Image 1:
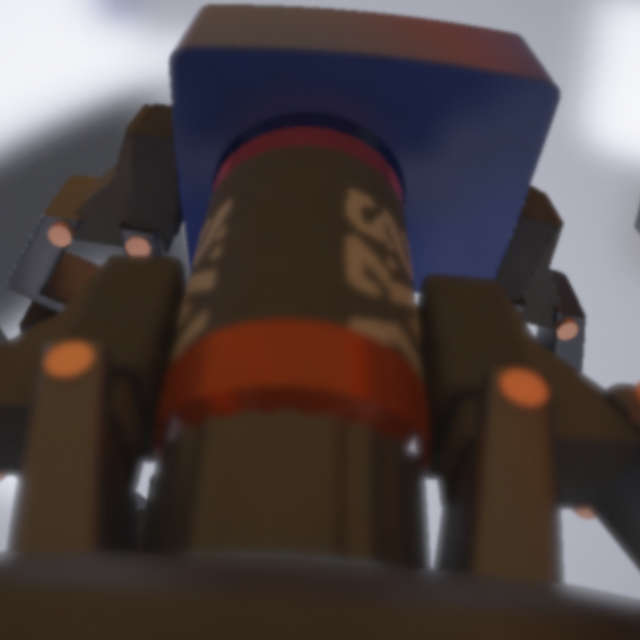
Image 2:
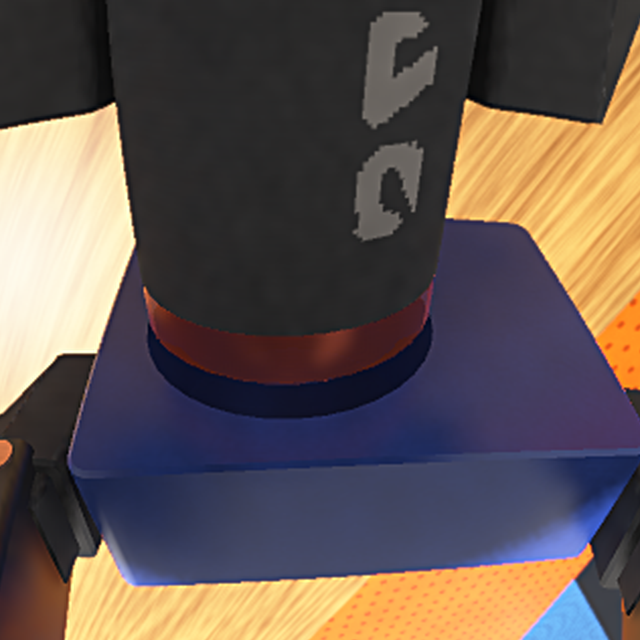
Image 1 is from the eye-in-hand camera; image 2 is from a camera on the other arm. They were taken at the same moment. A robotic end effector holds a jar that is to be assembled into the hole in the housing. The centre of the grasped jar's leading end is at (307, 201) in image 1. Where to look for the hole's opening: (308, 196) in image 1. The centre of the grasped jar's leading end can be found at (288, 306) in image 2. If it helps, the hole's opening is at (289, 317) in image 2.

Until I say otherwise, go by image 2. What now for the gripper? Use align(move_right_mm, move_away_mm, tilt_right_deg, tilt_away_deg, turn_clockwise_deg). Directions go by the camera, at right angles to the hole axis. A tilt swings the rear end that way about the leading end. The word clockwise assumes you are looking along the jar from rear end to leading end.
align(0.1, -0.1, 0, 0, 0)
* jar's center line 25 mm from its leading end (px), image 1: (299, 323)
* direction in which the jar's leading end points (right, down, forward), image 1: [0.03, -0.80, 0.60]
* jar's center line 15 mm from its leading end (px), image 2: (289, 170)
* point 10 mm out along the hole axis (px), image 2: (289, 232)
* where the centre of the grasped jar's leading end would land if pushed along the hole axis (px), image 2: (288, 316)
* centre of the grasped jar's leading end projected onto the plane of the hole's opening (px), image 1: (308, 196)
